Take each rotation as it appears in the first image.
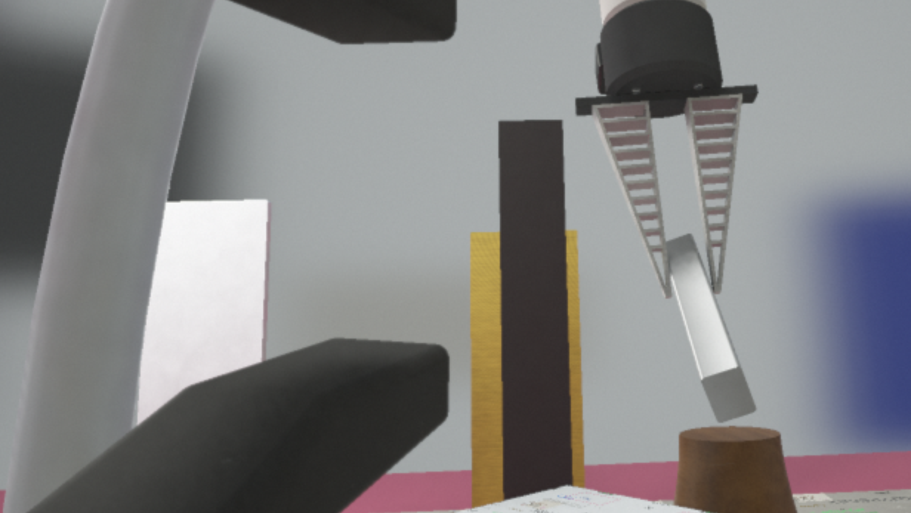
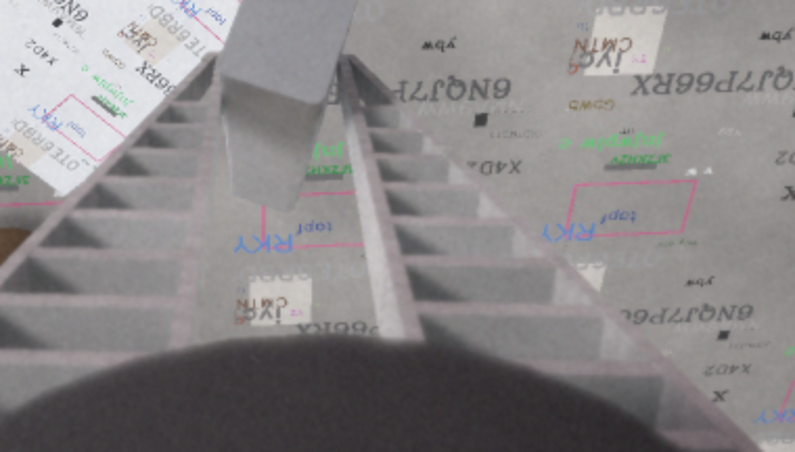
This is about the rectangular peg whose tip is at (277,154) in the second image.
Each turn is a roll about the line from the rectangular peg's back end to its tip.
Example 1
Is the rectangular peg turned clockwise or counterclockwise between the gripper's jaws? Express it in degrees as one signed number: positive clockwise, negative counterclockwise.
-17.8
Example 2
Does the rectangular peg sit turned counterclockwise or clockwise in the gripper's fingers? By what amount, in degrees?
17.8° counterclockwise
